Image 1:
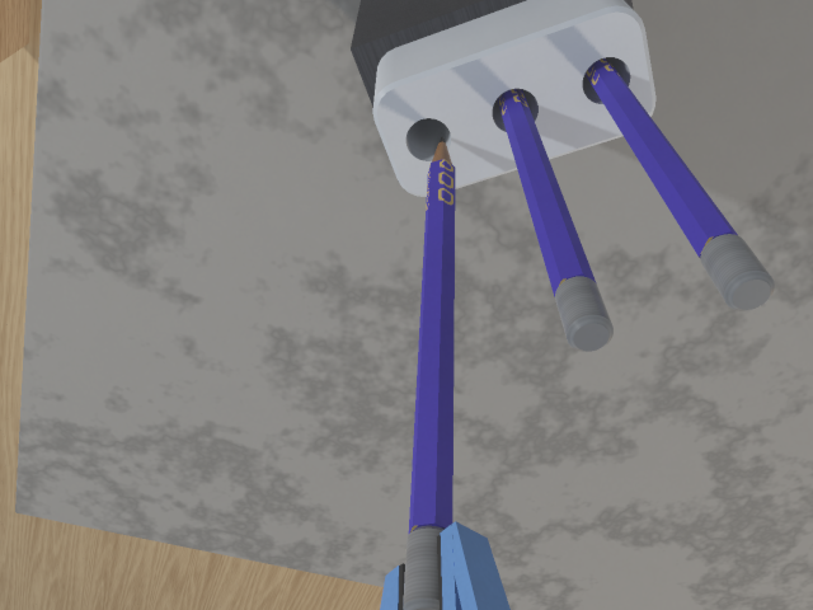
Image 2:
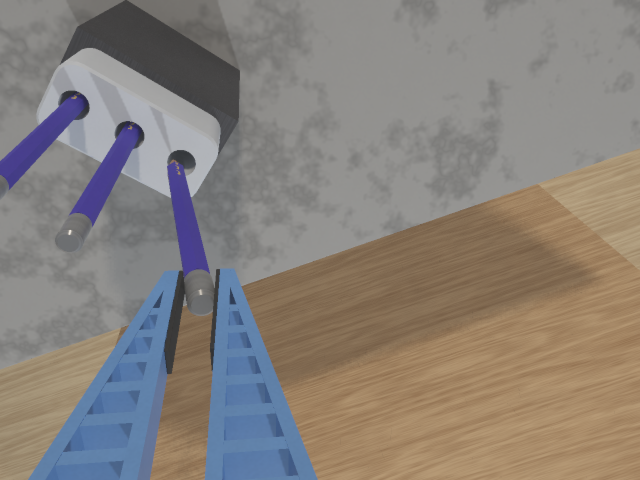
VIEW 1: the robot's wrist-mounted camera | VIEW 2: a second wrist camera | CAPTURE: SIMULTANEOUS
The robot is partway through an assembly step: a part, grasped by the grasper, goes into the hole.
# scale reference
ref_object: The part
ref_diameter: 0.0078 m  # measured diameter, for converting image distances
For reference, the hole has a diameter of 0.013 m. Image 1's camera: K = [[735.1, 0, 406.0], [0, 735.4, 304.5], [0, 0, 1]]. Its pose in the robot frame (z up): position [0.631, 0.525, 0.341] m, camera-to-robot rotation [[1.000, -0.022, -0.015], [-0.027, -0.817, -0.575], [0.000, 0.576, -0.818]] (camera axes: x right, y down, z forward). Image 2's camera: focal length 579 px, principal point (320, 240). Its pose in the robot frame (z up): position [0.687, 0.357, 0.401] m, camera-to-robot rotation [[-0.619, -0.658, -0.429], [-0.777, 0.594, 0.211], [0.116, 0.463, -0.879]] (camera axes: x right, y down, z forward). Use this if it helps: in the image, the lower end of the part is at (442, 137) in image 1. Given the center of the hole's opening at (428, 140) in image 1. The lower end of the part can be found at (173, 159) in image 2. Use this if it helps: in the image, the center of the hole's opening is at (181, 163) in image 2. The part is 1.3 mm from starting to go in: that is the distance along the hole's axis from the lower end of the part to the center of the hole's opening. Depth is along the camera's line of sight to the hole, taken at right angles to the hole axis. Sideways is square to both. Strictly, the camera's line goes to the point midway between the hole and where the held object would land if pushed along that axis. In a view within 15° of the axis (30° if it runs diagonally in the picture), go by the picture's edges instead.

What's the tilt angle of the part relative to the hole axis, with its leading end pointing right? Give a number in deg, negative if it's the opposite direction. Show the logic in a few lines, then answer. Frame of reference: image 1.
Leading end at (442, 137)
50 mm back along its center line: (438, 252)
If it were straight, that would be at (451, 222)
The difference has a component of 14.6 px left
At about 4.31 px/mm, that's 14.6 / 4.31 = 3.4 mm
Its tail end leans asin(3.4 / 50) = 4° that way, so its leading end points right
Answer: 4
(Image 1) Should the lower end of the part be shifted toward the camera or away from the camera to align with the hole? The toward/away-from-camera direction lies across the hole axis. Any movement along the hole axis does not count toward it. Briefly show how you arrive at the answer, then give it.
Image 1: leading end at (442, 137), hole at (428, 140)
Image 2: leading end at (173, 159), hole at (181, 163)
Let g be the gap along the axis, d the offset away from image 1's camera, and s the offset to the right in image 1
s ≈ 4.0 mm
In image 1 it looks -0.5 mm out along the axis: 0.38 g + 0.92 d - 0.02 s = -0.5
In image 2 it looks -0.4 mm out along the axis: 0.36 g - 0.83 d - 0.43 s = -0.4
Solving: g = 1.3 mm, d = -1.0 mm
Answer: Away
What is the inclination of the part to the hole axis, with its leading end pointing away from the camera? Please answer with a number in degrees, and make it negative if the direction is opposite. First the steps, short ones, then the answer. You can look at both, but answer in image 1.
Leading end at (442, 137)
50 mm back along its center line: (438, 252)
If it were straight, that would be at (451, 222)
The difference has a component of 30.3 px away from the camera
At about 3.74 px/mm, that's 30.3 / 3.74 = 8.1 mm
Its tail end leans asin(8.1 / 50) = 9° that way, so its leading end points toward the camera
Answer: -9
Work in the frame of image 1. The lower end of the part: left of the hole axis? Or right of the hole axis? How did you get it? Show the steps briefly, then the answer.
Leading end at (442, 137), hole at (428, 140)
Gap along the axis ≈ 1.3 mm
Pushed straight in, it lands at (442, 135)
Its miss has a component of 14.1 px right
Scale that way ≈ 3.5 px/mm
Offset = 14.1 / 3.5 = 4.0 mm
Answer: Right
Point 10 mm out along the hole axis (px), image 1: (429, 154)
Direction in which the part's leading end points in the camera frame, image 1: [0.05, -0.70, 0.71]
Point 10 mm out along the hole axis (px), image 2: (179, 170)
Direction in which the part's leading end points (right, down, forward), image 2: [-0.28, -0.39, 0.88]
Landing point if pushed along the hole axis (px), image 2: (173, 158)
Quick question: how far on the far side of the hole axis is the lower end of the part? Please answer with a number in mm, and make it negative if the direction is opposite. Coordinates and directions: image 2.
-0.9
